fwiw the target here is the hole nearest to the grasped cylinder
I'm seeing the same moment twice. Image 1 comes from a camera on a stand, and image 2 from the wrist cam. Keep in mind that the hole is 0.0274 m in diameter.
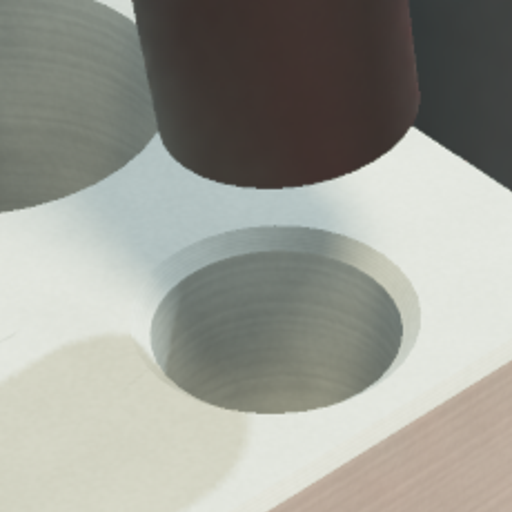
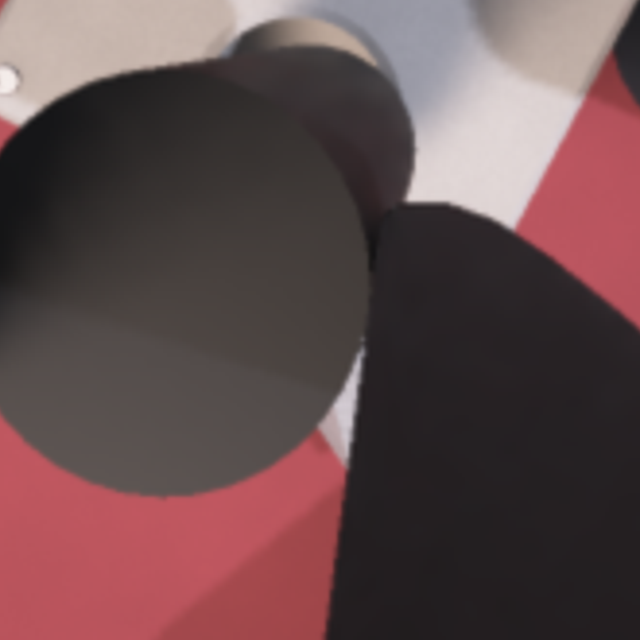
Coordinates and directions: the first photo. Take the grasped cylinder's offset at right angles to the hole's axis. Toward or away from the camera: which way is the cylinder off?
Away from the camera
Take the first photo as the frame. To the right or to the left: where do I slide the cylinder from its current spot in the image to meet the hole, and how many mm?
To the left, 2.3 mm
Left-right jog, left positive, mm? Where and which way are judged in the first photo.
2.3 mm
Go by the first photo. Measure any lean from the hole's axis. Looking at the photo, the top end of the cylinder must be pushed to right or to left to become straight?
right
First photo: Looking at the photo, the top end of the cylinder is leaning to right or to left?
left
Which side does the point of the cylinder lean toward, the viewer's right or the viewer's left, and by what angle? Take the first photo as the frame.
The viewer's right, 6°
